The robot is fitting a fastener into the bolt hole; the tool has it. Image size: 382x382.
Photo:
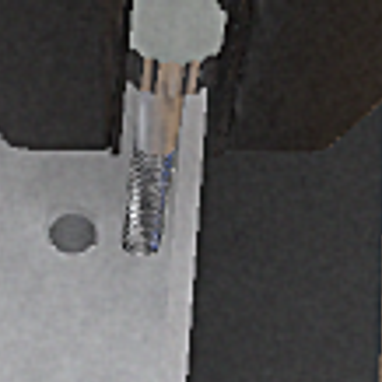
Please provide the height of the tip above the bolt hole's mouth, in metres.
0.0017 m
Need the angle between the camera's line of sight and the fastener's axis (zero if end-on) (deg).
47.5 deg
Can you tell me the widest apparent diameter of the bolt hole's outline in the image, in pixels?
47 px
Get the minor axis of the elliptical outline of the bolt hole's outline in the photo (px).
40 px
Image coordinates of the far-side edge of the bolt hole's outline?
[74, 209]
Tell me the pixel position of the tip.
[140, 243]
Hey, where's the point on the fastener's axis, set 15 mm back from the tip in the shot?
[168, 51]
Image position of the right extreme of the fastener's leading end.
[160, 245]
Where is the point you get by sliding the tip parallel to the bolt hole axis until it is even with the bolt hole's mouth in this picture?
[138, 258]
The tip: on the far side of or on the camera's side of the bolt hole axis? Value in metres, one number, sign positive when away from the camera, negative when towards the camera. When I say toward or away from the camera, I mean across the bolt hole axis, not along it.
-0.0021
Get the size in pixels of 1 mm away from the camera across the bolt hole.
11.3
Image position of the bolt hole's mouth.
[72, 229]
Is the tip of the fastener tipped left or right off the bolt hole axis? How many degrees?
Left, 1.3 deg
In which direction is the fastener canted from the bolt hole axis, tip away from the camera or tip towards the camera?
Towards
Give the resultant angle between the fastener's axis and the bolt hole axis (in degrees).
8.4 deg
